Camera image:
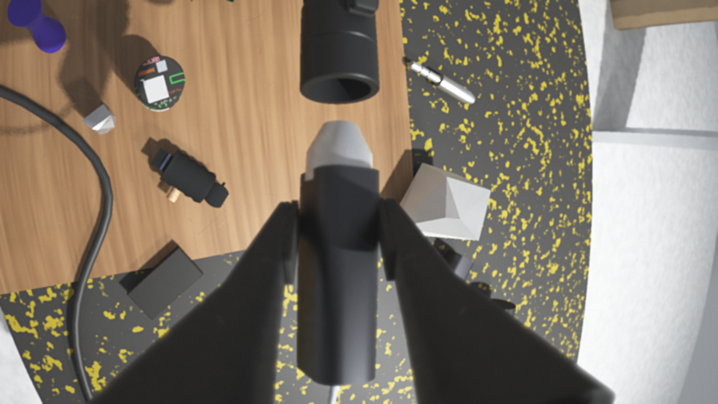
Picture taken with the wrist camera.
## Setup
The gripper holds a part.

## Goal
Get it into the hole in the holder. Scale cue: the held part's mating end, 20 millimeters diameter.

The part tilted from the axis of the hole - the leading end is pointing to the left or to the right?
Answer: right

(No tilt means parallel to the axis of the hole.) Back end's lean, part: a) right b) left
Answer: b

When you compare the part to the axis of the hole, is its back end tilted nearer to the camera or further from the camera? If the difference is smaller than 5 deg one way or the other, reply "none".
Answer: none

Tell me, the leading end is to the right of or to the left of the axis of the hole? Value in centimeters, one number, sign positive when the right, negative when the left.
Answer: -0.02

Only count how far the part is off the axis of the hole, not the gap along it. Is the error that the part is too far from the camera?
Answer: No

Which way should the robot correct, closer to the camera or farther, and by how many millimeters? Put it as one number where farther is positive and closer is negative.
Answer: +17.1 mm
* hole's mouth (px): [339, 90]
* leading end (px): [340, 125]
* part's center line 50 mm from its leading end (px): [335, 290]
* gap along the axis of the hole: 1.87 cm
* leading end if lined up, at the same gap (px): [341, 140]
